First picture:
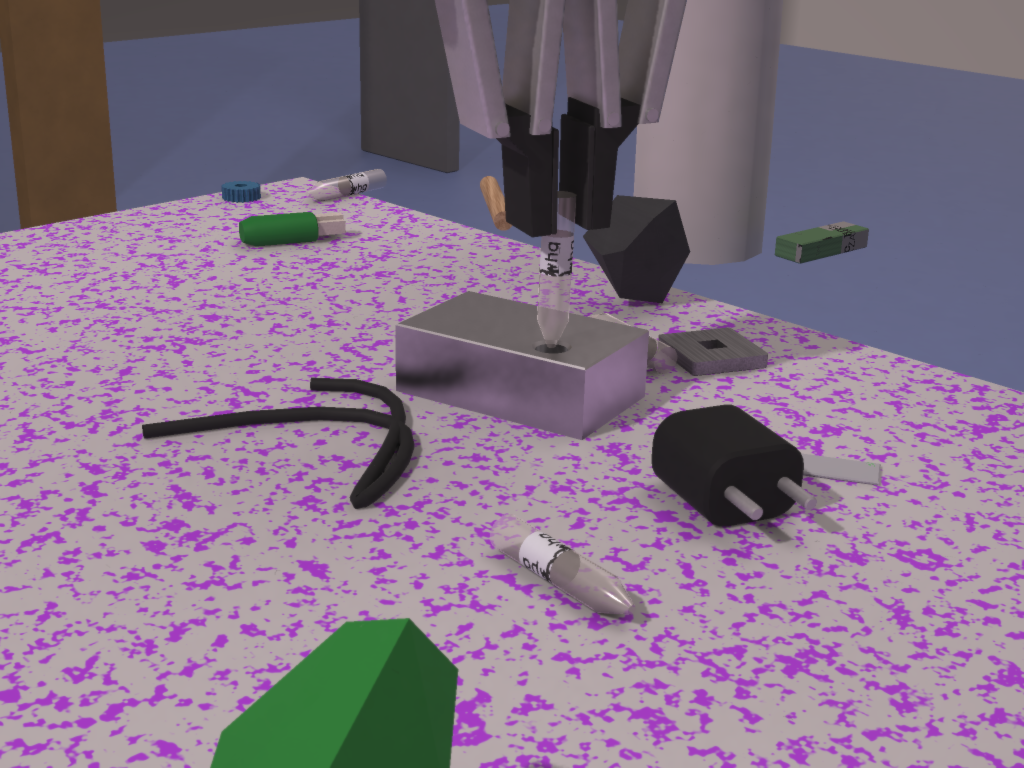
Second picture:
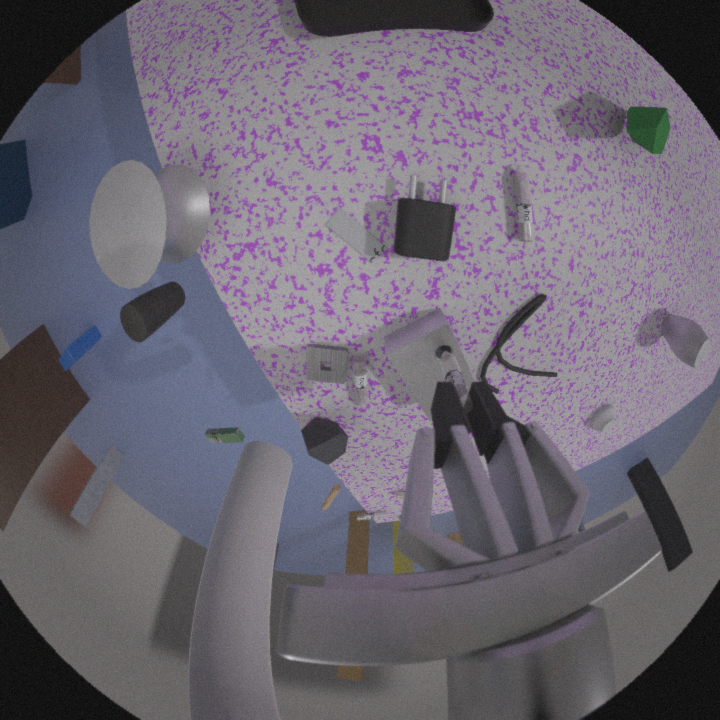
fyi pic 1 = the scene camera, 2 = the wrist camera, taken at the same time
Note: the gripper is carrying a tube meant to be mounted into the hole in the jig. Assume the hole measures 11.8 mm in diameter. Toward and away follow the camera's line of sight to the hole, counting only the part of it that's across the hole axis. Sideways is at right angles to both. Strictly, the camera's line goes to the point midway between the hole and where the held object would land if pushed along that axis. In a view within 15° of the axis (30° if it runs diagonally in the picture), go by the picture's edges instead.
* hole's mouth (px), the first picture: (551, 346)
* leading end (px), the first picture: (551, 346)
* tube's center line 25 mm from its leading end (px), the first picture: (555, 279)
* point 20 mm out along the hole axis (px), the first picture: (553, 293)
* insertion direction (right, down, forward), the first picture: [-0.03, 0.93, 0.37]
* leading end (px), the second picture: (445, 352)
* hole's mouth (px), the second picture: (444, 353)
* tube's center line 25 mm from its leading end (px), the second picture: (452, 374)
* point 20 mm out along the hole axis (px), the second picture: (450, 369)
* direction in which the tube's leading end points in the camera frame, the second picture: [0.08, -0.56, 0.82]
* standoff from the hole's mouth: 0.2 mm
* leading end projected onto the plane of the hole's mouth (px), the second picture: (445, 352)
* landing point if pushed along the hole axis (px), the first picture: (551, 347)
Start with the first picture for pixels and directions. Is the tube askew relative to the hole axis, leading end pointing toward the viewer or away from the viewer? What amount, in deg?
2 degrees toward
